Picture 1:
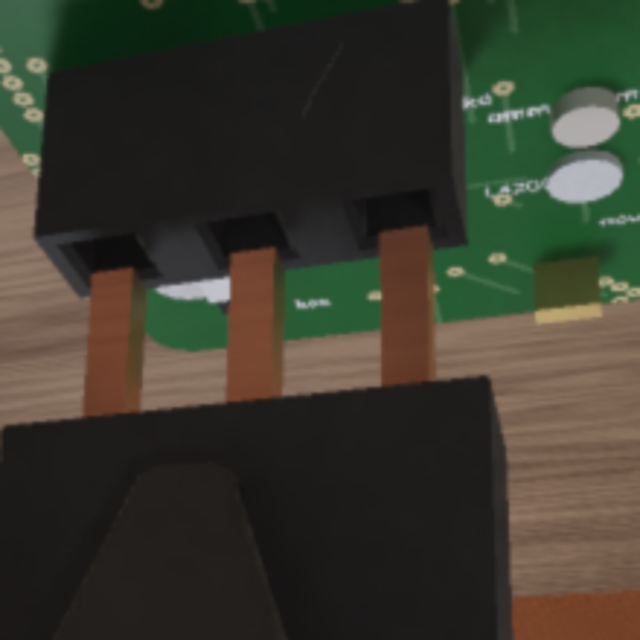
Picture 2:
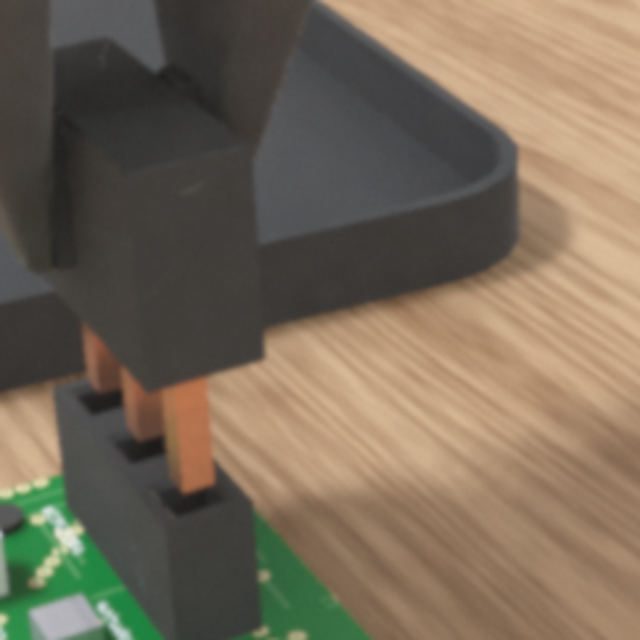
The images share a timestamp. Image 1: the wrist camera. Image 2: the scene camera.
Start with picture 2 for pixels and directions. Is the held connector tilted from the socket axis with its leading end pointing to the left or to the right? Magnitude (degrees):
0°
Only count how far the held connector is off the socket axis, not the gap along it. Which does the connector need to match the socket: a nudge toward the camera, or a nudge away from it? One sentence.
It needs a nudge away from the camera.
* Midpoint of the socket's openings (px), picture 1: (248, 241)
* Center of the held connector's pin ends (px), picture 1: (258, 262)
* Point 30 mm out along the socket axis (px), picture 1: (236, 591)
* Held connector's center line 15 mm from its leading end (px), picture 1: (253, 432)
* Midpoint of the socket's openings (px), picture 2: (147, 441)
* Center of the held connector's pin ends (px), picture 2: (148, 429)
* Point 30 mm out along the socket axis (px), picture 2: (123, 193)
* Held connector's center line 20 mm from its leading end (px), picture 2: (133, 265)
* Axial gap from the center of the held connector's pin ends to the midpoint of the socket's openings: 2.0 mm
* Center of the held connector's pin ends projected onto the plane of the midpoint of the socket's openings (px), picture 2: (150, 445)
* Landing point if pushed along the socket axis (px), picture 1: (259, 240)
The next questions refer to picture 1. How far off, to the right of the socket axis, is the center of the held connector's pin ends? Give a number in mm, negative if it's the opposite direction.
0.9
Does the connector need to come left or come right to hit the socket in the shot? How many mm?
Left, 0.9 mm
